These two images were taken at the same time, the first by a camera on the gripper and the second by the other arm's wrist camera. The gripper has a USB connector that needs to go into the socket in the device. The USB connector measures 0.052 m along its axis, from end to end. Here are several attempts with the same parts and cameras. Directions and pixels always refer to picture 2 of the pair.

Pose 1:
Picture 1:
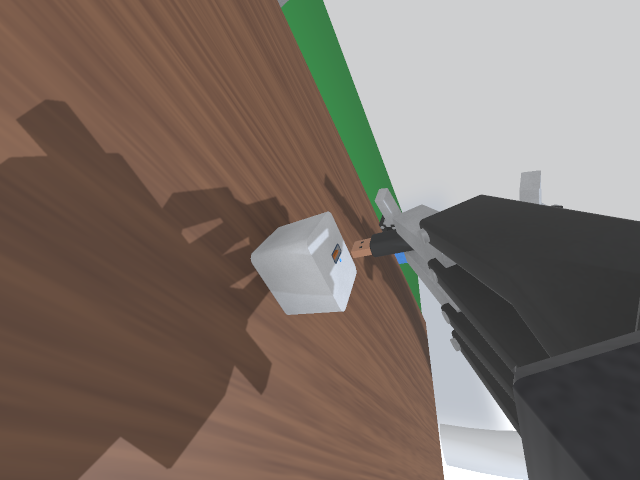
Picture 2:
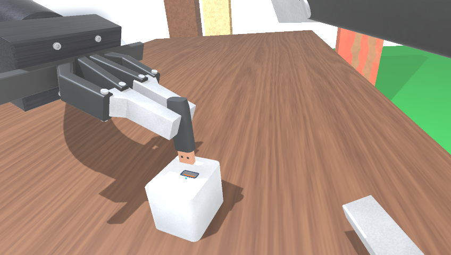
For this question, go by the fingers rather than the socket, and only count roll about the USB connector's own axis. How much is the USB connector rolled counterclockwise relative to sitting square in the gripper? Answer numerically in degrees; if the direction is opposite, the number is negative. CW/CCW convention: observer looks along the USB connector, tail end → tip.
0

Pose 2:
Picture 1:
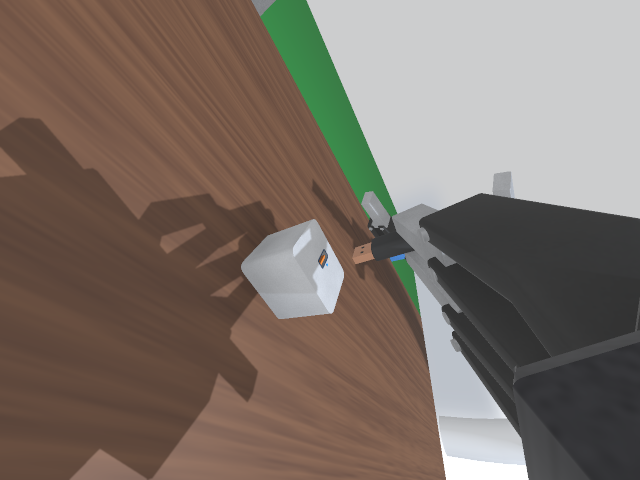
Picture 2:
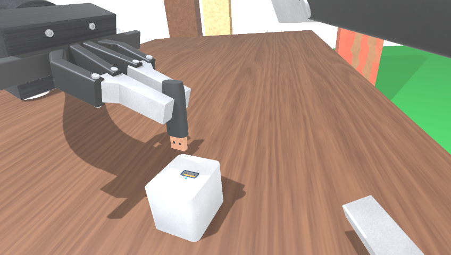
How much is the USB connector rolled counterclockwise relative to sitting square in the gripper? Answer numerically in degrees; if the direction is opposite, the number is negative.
-1

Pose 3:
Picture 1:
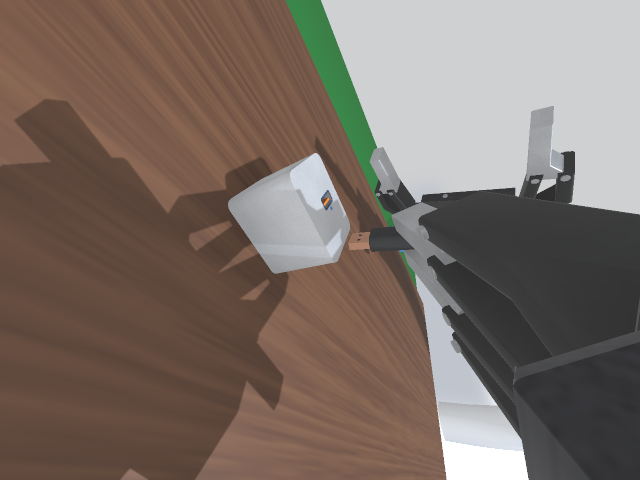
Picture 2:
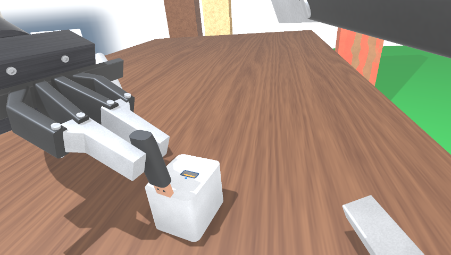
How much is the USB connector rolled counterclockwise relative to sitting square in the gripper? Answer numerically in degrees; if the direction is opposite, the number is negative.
0

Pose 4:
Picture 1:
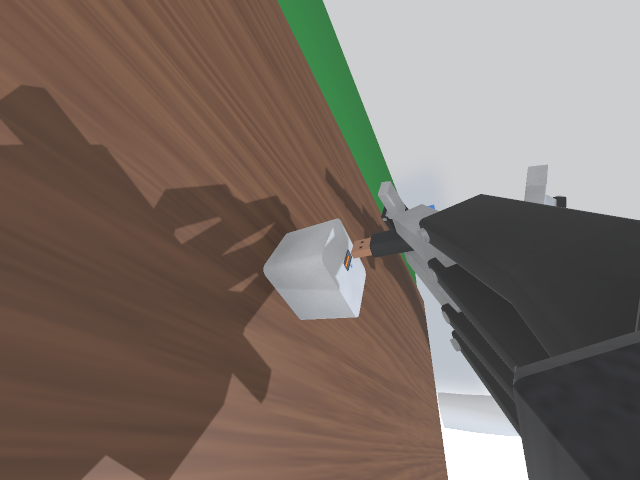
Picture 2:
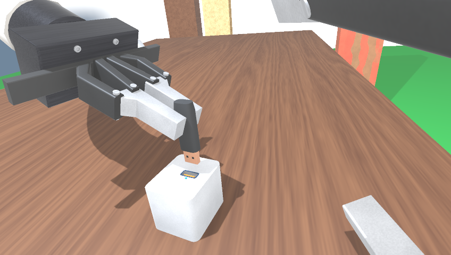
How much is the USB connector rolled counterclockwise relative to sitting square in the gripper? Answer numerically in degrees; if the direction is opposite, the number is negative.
3

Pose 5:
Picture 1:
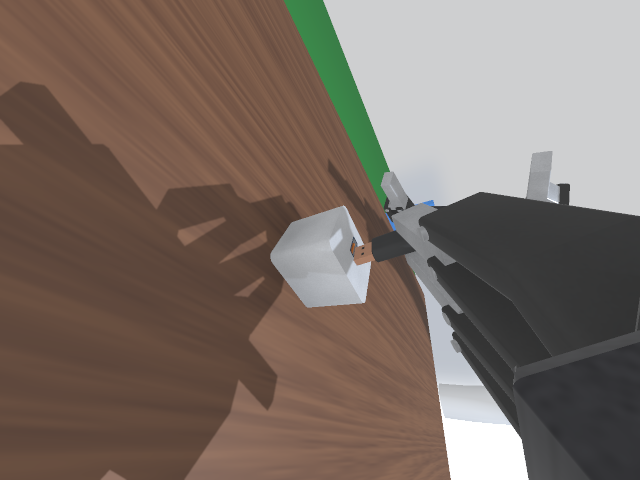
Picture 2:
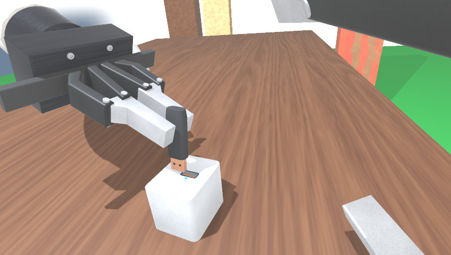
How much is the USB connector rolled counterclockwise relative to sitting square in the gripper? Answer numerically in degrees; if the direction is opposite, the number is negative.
8
